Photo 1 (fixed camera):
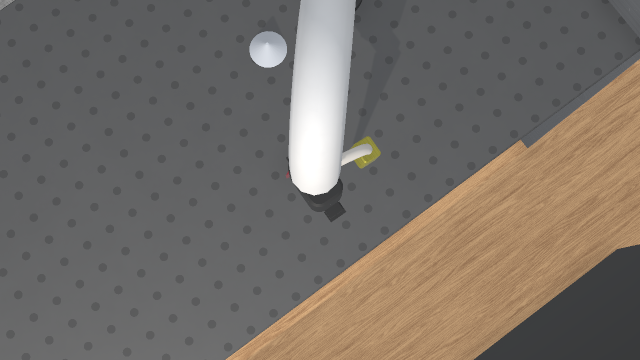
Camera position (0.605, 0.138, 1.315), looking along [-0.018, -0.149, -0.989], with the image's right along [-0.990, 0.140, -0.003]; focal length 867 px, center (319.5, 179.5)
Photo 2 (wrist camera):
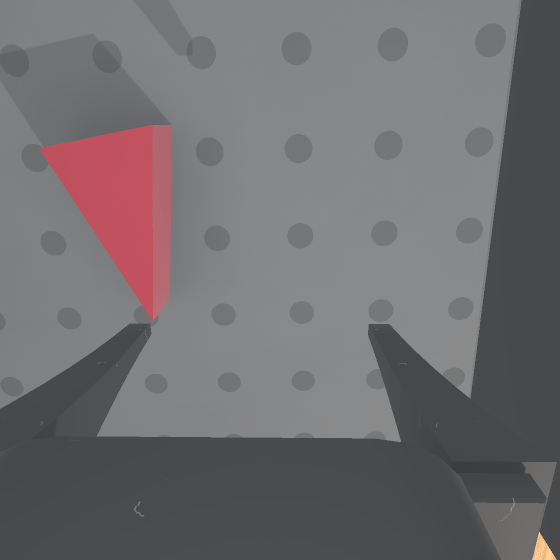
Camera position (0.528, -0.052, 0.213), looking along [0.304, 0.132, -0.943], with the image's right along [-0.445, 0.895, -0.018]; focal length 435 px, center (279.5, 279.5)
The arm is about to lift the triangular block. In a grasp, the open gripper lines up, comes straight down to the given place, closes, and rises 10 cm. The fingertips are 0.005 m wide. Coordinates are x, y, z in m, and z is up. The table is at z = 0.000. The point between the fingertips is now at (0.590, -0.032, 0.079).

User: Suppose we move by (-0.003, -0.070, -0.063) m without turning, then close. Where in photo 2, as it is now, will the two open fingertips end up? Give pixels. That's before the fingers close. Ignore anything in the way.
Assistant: (51, 200) and (213, 200)

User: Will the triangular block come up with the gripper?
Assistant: Yes.
